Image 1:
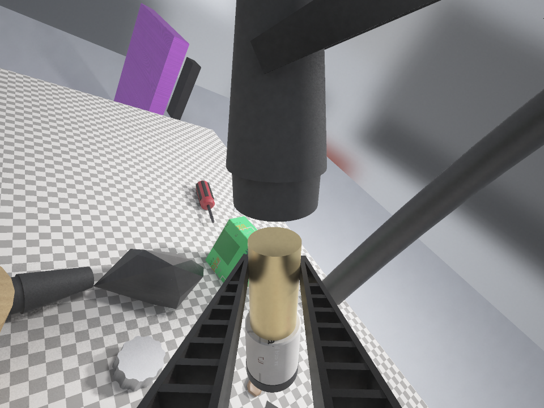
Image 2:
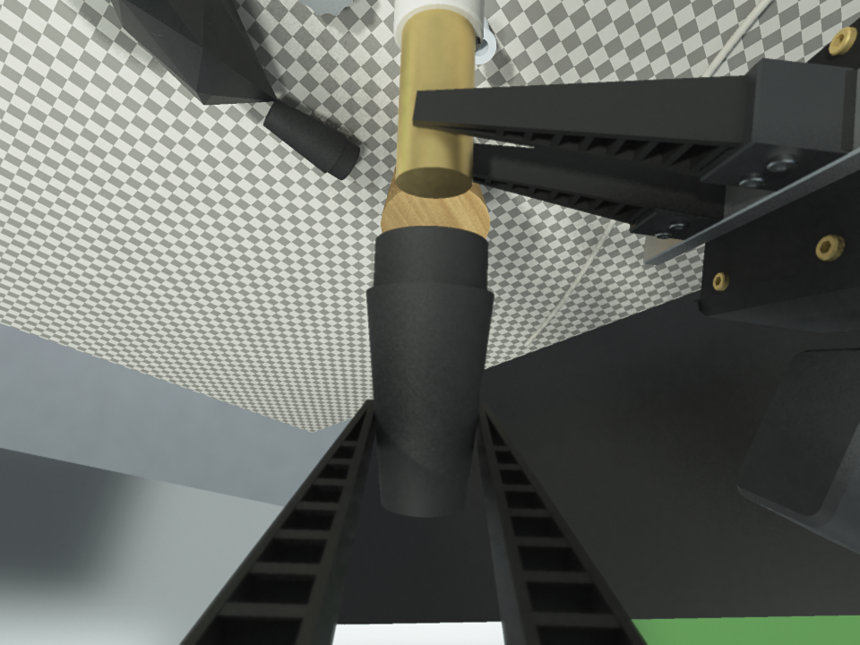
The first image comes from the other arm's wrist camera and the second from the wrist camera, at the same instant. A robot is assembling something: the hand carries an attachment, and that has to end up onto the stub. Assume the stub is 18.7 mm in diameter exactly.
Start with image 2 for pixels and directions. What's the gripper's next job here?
It's lined up and straight, so guide it straight on.
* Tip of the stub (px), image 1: (274, 240)
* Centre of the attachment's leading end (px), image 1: (275, 201)
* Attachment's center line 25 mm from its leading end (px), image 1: (277, 122)
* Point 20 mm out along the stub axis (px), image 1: (275, 186)
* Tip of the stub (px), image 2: (433, 184)
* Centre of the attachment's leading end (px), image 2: (431, 243)
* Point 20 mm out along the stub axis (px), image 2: (431, 265)
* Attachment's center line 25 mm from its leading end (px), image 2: (428, 347)
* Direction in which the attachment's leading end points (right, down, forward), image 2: [0.03, -0.99, 0.10]
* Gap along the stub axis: 14.7 mm
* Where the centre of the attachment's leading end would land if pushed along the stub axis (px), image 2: (433, 184)
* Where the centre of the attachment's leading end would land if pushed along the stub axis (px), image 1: (274, 240)
